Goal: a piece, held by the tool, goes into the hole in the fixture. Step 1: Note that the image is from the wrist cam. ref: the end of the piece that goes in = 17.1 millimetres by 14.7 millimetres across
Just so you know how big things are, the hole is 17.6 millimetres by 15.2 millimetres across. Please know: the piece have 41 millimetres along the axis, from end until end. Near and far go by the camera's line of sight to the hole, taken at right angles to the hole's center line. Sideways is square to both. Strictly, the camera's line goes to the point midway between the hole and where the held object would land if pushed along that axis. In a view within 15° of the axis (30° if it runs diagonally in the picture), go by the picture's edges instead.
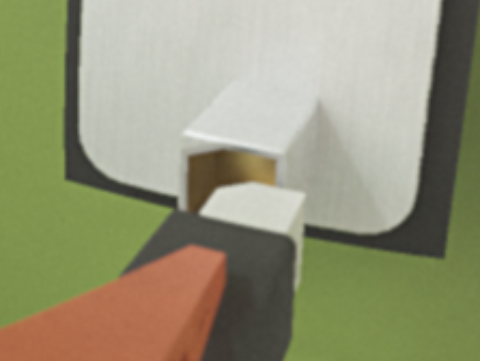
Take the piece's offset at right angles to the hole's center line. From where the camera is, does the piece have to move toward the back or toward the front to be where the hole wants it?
front
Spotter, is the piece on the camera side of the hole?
No
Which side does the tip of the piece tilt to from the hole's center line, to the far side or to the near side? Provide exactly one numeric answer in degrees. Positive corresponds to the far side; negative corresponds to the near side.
-1.5
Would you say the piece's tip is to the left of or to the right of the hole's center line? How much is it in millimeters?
6.8 mm right
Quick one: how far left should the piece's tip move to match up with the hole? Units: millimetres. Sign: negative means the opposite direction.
6.8
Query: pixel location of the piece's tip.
(259, 228)
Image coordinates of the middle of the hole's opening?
(229, 197)
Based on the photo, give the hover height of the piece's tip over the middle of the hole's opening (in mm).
0.4
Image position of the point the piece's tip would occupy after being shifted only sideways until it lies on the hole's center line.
(229, 198)
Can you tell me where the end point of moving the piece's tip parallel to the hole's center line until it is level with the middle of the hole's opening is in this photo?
(260, 227)
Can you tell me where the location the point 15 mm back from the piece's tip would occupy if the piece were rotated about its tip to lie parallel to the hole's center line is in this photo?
(235, 272)
